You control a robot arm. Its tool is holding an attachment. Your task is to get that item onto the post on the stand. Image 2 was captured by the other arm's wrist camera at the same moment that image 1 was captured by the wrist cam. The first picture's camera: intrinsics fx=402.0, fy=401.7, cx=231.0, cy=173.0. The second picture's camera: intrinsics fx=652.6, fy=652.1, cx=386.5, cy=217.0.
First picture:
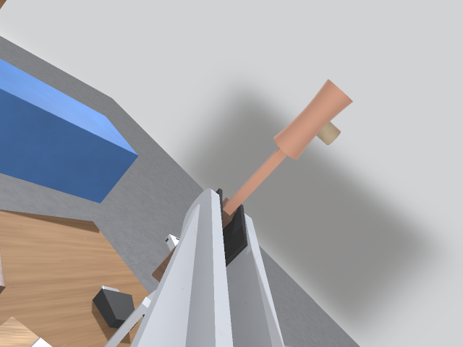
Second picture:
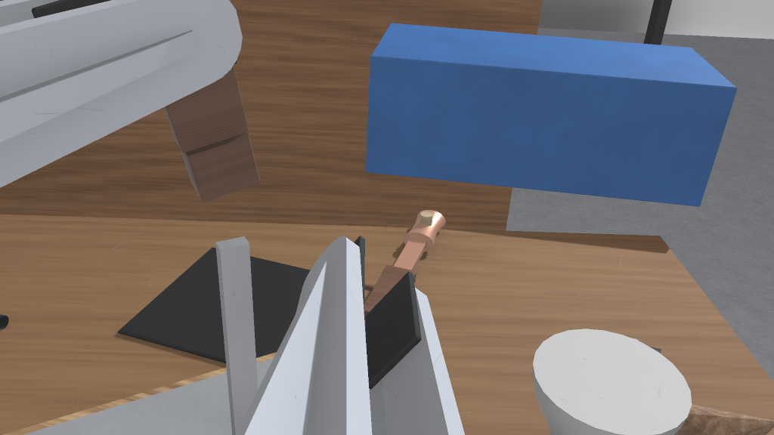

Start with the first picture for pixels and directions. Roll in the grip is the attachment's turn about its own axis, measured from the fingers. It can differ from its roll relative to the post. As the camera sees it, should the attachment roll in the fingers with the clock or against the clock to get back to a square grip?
against the clock

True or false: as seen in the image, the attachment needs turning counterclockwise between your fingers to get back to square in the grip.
True

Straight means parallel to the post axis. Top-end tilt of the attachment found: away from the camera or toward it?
The top end is tilted 11° toward the camera.

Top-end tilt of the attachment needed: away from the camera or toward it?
The top end needs tilting 11° away from the camera.
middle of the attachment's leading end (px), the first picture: [165, 275]
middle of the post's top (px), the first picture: [147, 302]
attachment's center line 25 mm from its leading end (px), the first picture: [208, 229]
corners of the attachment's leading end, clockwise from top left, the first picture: [161, 260], [178, 275], [168, 291], [150, 275]
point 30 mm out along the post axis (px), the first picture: [199, 241]
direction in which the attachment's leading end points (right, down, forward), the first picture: [-0.64, 0.71, 0.30]
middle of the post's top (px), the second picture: [232, 242]
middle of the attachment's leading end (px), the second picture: [226, 183]
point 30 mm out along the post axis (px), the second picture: [221, 93]
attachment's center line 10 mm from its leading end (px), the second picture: [212, 136]
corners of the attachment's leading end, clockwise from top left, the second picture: [191, 183], [247, 164], [261, 183], [203, 203]
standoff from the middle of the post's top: 12.2 mm
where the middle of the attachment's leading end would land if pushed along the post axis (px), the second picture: [230, 239]
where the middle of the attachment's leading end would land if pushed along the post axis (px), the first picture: [144, 300]
